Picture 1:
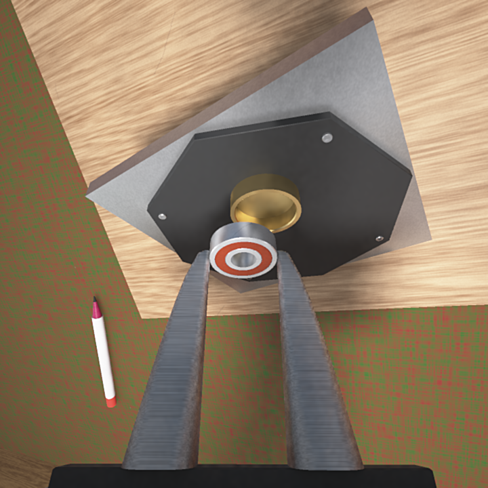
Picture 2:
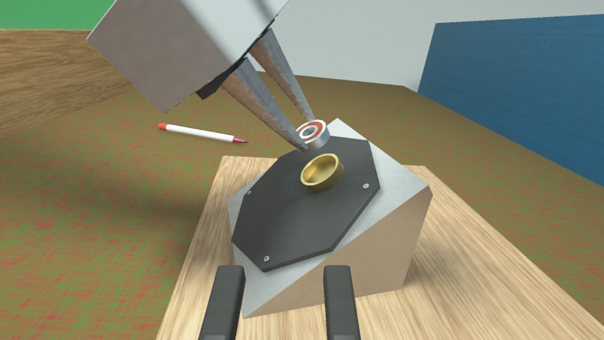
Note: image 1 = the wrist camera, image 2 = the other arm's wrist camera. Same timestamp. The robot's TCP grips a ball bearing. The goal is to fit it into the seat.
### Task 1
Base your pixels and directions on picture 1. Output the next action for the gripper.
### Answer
Swing the ball bearing's back end 6° away from the camera, pivoting on its leading end. Shift the ball bearing 10.3 mm right and 4.4 mm away from the camera. Then push it straight in.
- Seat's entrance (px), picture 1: [265, 213]
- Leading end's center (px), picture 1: [243, 244]
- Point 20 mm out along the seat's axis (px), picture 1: [267, 250]
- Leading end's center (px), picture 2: [313, 140]
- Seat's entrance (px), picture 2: [319, 168]
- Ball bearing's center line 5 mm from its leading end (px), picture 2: [310, 135]
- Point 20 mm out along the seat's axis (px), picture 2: [305, 149]
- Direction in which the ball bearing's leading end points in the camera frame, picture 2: [0.43, 0.69, 0.58]
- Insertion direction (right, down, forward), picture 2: [0.52, 0.68, 0.52]
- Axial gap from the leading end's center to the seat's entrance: 19.2 mm
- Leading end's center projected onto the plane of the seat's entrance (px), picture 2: [325, 158]
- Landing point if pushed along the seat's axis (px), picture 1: [242, 208]

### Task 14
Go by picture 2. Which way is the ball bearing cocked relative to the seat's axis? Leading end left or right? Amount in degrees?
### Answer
Left, 5°

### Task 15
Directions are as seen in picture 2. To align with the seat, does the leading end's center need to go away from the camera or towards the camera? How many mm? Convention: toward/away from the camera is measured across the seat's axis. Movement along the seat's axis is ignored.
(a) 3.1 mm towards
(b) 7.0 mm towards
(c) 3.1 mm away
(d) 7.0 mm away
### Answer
b

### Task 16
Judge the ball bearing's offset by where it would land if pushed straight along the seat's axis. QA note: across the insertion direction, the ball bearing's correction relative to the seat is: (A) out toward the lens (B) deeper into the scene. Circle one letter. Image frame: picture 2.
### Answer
A
